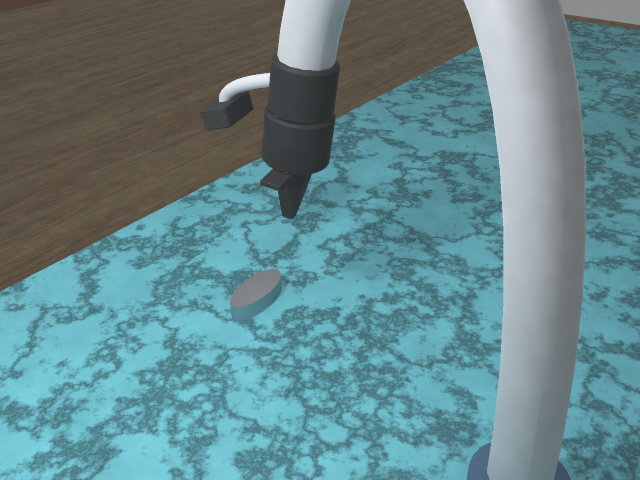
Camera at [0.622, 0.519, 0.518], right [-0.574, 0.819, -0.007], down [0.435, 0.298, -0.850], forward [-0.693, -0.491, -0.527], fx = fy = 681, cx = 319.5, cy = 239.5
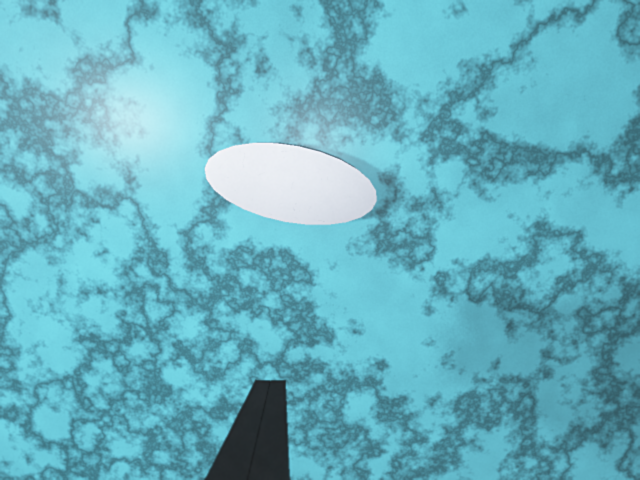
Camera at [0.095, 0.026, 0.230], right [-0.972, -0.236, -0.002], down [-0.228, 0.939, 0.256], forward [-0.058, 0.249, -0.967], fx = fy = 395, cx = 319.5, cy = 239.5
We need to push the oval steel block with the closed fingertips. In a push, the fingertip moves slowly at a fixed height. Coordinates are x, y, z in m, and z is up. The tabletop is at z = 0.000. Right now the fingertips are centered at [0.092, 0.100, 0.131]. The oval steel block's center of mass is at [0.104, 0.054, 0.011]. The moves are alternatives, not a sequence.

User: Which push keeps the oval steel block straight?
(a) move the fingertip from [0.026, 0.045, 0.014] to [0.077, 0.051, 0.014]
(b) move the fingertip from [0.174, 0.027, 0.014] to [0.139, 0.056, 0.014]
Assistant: (a)

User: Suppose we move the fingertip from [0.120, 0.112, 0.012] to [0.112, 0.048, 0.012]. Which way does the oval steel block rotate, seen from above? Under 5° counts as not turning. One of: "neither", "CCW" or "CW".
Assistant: CW

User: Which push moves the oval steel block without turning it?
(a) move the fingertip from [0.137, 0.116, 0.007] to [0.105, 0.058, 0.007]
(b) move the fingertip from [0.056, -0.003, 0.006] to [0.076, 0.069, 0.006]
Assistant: (a)

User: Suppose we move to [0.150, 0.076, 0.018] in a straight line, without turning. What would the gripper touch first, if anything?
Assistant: Nothing

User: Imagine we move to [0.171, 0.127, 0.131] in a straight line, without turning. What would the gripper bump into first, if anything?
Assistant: Nothing

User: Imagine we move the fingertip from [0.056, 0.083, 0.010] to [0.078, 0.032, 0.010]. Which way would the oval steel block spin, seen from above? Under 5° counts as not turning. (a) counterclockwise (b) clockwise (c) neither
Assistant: a
